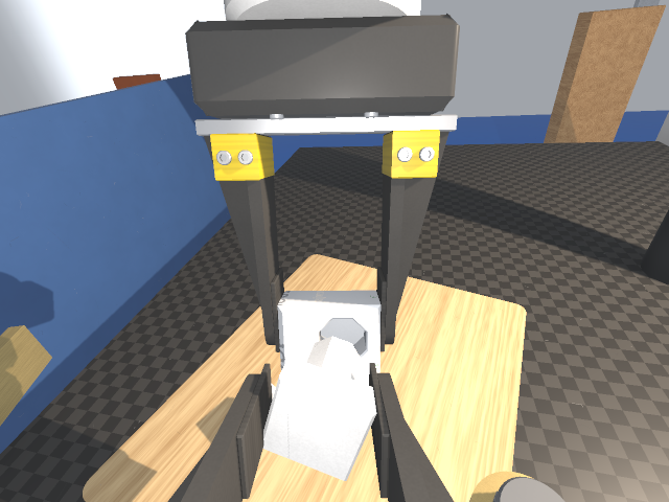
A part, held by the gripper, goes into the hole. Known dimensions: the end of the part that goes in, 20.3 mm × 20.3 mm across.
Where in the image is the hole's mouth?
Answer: (342, 341)
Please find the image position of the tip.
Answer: (335, 359)
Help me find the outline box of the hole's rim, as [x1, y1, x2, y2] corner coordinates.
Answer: [318, 319, 366, 363]
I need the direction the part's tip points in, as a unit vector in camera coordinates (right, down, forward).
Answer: [0.18, -0.31, 0.93]
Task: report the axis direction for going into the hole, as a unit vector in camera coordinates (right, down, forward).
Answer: [0.02, -0.20, 0.98]
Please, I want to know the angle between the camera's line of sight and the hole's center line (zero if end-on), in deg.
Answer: 27
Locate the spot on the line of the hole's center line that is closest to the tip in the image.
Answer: (342, 354)
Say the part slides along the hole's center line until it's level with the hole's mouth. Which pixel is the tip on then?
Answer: (335, 346)
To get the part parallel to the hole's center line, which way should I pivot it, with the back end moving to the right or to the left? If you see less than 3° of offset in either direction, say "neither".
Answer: Right
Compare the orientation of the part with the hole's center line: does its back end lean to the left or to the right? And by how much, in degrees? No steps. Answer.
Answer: 9° left
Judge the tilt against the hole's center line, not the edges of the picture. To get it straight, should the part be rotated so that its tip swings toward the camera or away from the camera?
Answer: Away from the camera
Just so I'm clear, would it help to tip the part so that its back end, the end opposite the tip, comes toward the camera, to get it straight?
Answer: Yes
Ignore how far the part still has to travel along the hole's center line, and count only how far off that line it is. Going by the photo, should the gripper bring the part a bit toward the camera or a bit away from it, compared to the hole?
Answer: A bit toward the camera, 2 mm.
